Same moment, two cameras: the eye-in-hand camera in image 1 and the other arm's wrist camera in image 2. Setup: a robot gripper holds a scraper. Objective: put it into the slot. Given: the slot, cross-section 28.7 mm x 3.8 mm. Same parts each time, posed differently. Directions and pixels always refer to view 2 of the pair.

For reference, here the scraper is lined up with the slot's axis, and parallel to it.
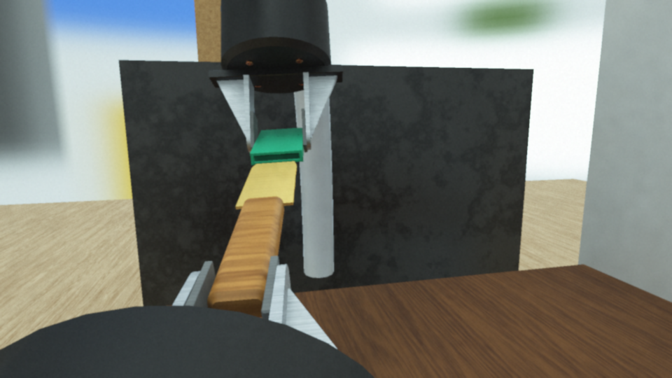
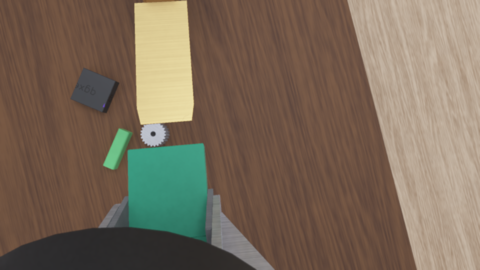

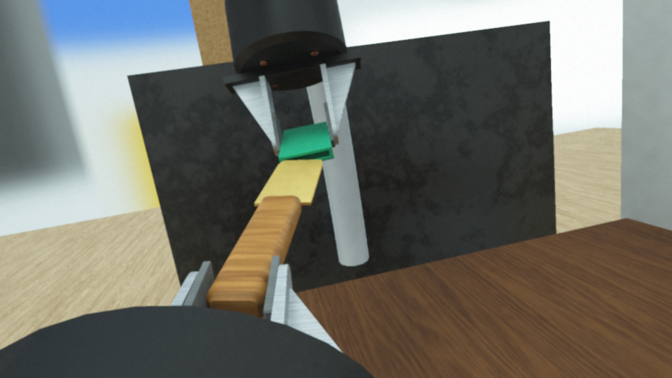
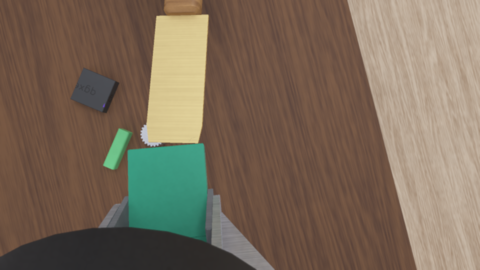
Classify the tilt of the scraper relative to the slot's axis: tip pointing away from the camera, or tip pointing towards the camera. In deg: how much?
4° away

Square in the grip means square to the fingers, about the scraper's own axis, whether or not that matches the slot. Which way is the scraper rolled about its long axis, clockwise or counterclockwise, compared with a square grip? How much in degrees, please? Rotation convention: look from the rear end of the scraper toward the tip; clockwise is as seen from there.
0°

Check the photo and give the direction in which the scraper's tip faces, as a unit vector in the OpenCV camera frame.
[-0.03, 0.98, -0.17]

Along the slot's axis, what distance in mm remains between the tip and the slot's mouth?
2.2 mm

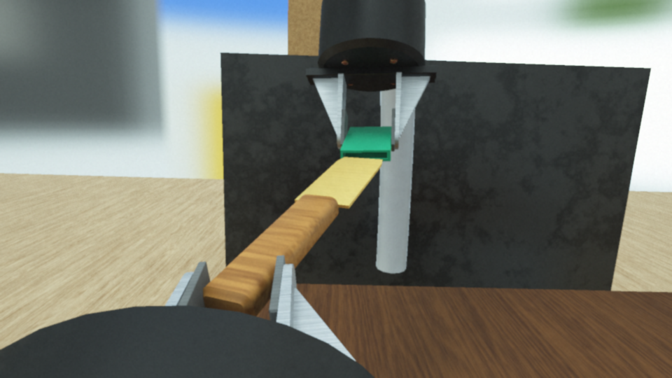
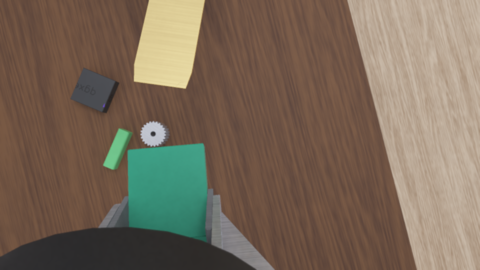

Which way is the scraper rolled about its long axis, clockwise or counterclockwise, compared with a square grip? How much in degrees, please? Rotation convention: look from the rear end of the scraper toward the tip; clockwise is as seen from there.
0°

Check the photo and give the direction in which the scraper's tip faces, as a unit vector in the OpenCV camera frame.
[-0.12, 0.97, -0.23]

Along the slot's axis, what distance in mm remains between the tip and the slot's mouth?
27.7 mm
